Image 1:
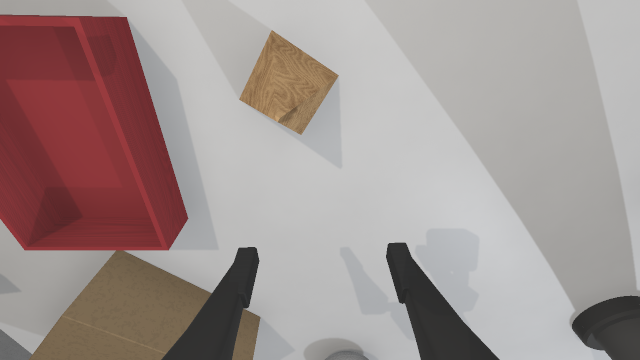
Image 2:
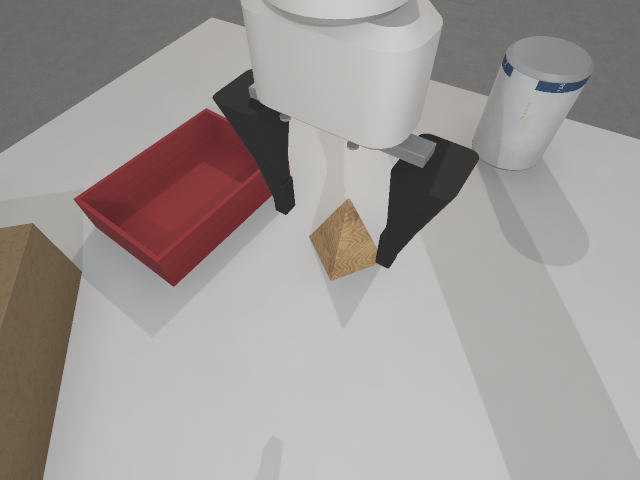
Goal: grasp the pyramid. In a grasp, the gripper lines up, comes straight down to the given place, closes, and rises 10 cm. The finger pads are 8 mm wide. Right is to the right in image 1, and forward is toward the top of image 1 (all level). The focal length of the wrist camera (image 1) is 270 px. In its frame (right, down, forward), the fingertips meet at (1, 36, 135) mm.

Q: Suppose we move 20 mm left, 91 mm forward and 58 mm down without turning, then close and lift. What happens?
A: The fingers miss it, and close on air.

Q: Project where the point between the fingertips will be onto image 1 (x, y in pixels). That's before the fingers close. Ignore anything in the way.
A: (281, 37)

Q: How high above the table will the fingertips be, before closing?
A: 46 mm
